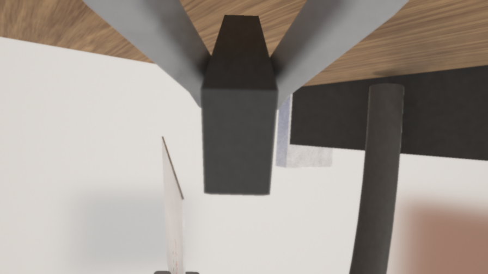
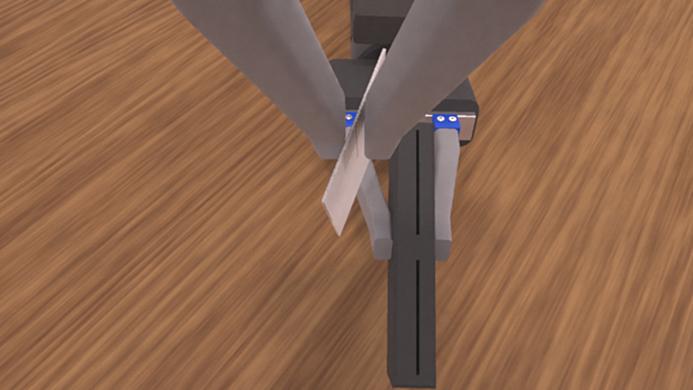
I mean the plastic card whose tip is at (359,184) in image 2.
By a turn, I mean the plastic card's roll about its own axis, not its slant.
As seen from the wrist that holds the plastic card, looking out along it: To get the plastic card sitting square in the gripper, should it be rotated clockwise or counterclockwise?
counterclockwise
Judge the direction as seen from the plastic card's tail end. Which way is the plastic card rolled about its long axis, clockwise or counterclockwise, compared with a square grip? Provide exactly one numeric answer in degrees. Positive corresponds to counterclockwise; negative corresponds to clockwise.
-20
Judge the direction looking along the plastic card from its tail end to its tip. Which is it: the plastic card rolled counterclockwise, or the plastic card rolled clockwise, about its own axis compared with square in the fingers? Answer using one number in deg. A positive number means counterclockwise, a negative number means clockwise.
-20
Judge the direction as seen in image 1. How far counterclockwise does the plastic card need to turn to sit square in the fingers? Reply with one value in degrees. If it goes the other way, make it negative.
-20
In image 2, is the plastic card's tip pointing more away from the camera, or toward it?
away
